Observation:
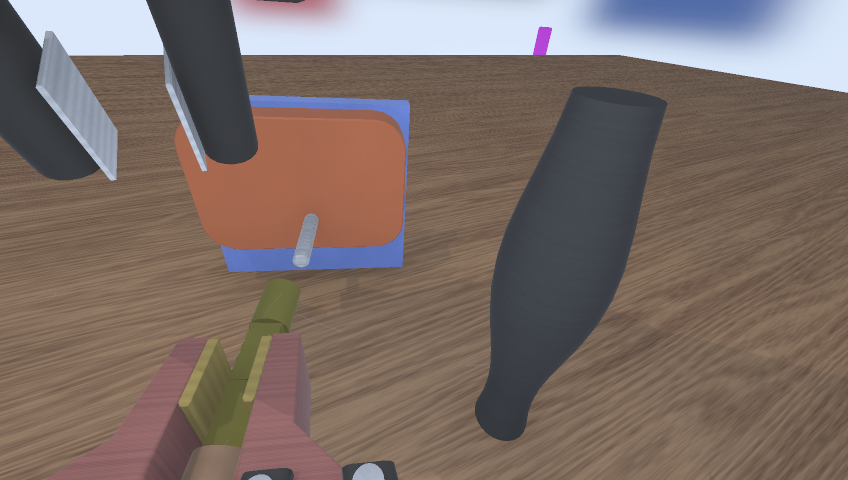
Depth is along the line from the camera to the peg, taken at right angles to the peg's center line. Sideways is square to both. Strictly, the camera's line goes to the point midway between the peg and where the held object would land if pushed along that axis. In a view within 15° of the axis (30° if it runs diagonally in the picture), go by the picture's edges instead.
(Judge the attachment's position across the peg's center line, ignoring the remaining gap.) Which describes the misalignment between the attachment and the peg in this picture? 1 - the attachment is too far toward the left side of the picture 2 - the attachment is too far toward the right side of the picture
1

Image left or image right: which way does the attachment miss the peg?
Image left

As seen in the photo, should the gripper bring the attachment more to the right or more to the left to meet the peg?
It should bring it more to the right.

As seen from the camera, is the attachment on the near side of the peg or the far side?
near

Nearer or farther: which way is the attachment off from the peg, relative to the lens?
Nearer

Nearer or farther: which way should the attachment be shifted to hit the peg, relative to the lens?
Farther

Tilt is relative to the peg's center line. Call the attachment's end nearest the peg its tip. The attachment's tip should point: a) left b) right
a

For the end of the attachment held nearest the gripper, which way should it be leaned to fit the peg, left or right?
right

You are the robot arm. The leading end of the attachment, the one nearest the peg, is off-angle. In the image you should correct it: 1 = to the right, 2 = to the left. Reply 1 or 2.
2

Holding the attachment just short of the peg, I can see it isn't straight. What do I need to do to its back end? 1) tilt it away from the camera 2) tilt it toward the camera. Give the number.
2

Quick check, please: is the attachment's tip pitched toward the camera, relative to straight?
Yes

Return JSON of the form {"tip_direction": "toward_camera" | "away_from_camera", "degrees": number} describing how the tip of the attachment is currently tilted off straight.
{"tip_direction": "toward_camera", "degrees": 5.7}
